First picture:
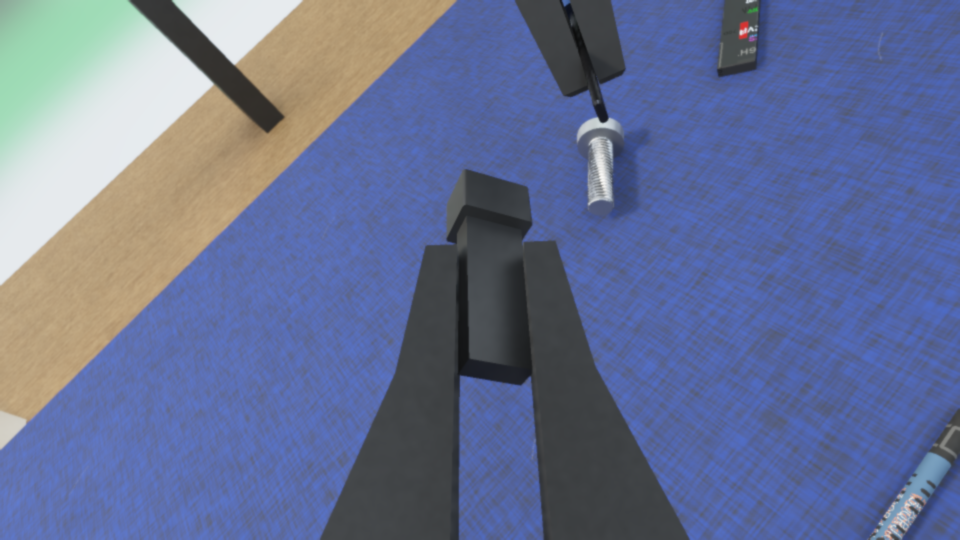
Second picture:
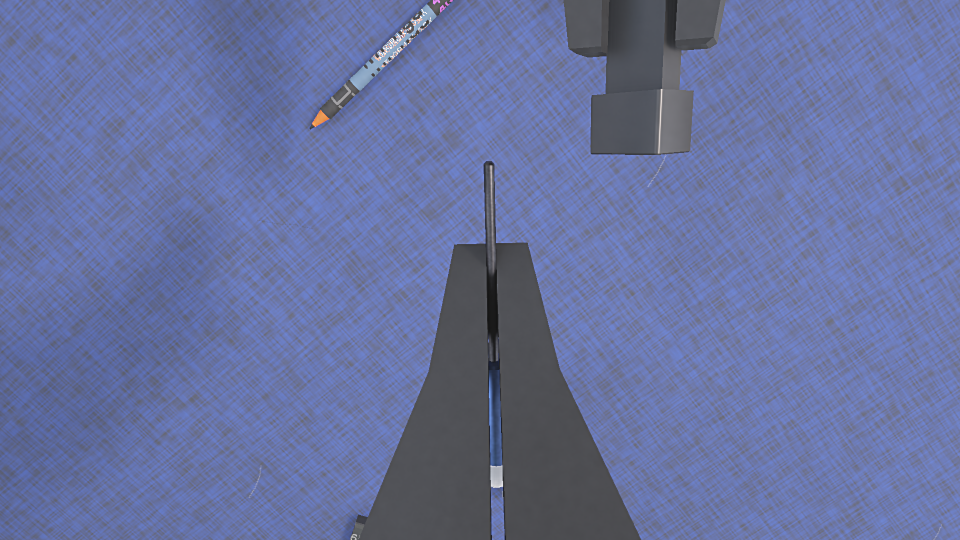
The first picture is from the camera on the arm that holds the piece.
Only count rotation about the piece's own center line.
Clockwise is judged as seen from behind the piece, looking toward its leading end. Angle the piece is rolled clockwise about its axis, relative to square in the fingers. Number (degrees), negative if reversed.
23.8

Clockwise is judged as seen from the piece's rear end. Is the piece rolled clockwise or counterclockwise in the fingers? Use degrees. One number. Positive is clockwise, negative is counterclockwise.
23.8

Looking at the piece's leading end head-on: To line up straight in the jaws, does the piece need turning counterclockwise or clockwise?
Clockwise

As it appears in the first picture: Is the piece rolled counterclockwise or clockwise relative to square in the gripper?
Clockwise

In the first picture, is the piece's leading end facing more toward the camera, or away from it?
Away
